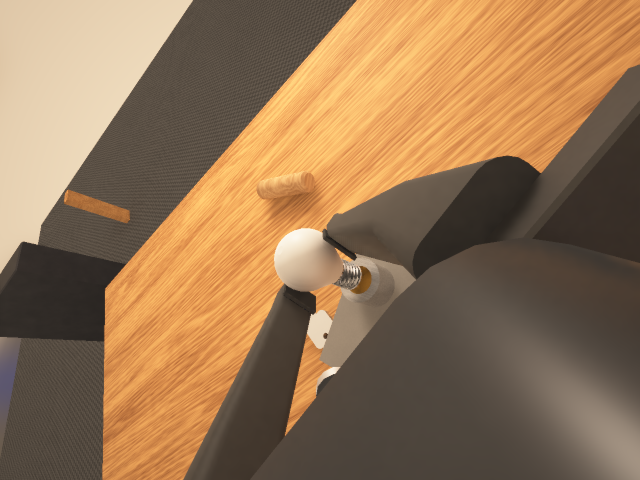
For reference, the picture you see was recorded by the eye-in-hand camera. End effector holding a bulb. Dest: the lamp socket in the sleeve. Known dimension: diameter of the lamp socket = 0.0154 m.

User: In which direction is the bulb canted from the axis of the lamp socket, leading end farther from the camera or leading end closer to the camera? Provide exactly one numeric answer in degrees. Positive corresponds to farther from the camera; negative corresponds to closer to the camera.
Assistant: -14
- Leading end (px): [352, 277]
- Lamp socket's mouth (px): [358, 279]
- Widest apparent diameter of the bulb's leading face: 26 px
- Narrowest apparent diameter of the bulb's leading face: 17 px
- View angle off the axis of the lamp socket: 32°
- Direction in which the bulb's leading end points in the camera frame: [0.75, 0.32, 0.58]
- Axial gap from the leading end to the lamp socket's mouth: 6 mm
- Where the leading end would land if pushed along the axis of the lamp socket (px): [358, 279]
